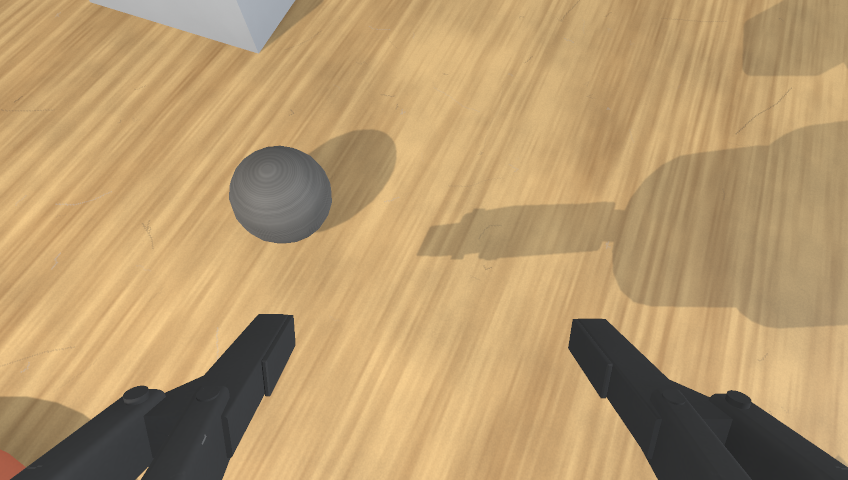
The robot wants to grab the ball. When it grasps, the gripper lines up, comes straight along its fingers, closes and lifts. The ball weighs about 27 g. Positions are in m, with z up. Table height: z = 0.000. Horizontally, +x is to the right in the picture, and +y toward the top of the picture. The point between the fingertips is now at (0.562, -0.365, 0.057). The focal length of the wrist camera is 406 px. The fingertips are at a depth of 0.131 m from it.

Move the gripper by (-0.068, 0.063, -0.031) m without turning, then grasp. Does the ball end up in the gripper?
Yes.

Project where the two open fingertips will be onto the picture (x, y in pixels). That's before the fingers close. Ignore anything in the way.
(175, 196) and (377, 201)
